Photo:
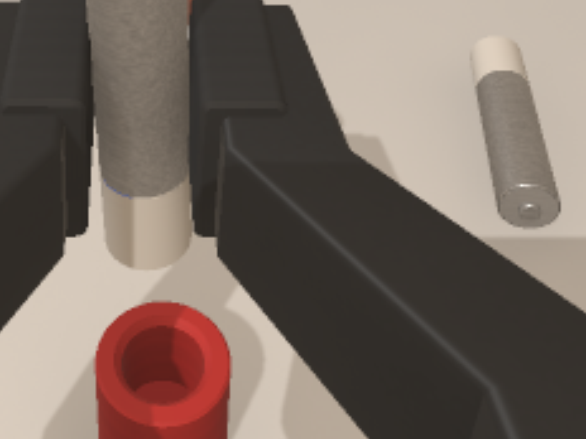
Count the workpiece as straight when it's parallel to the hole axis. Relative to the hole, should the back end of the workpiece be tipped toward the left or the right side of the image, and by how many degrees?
Toward the right side, 1.6 degrees
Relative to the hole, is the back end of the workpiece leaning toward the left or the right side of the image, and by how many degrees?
Toward the left side, 1.6 degrees
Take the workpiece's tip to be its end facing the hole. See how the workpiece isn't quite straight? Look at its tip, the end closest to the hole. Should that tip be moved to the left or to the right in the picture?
Left
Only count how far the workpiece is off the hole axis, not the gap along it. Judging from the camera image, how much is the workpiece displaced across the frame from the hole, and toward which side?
1.8 mm toward the left
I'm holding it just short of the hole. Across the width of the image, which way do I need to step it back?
To the right.
